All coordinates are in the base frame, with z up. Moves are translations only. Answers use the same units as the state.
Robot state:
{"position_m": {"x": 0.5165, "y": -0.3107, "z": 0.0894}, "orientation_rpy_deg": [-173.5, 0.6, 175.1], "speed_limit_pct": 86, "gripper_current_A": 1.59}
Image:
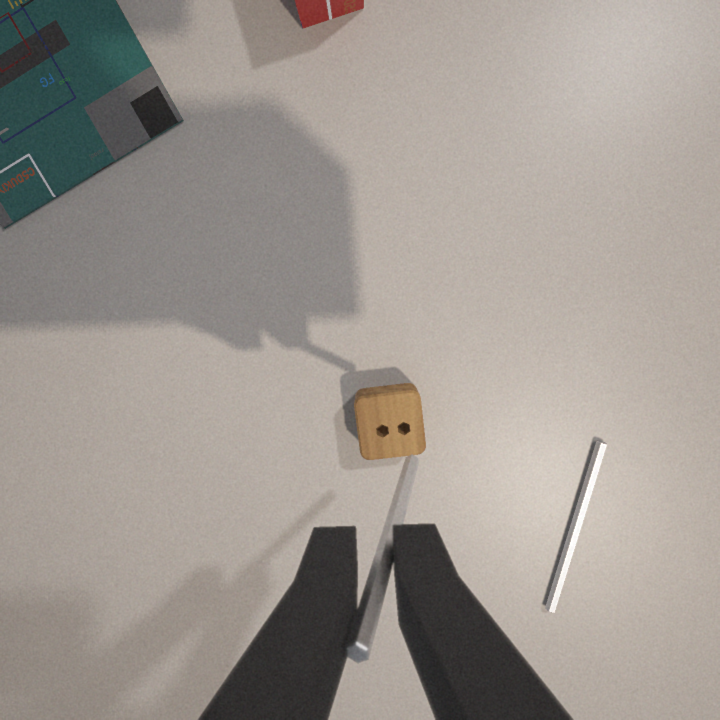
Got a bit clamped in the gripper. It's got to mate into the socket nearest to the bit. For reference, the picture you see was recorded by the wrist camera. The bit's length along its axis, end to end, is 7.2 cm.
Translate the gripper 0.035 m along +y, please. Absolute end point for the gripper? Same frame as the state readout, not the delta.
{"x": 0.5165, "y": -0.2757, "z": 0.0894}
